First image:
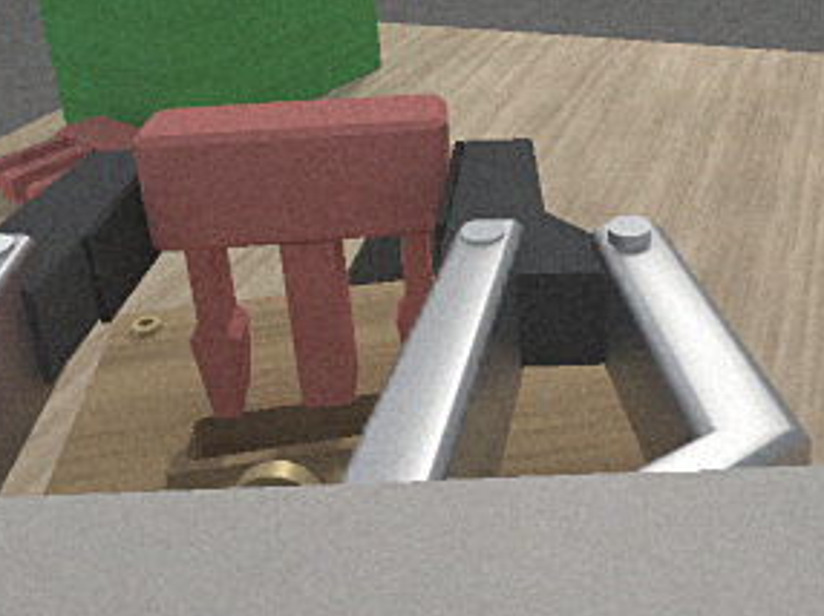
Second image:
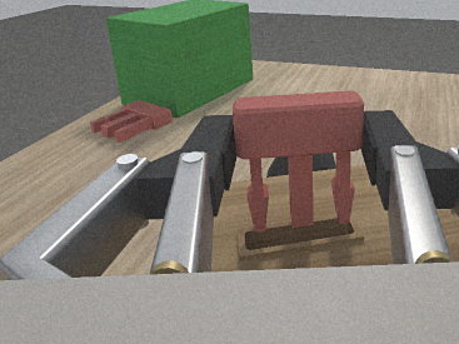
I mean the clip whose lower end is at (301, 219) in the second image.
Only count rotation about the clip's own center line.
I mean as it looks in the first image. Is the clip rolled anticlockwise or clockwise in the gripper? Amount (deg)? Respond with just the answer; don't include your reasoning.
Anticlockwise, 5°
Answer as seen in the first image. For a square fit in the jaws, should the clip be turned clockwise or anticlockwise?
Clockwise
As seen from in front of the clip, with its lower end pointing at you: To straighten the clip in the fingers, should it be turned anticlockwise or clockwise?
Anticlockwise
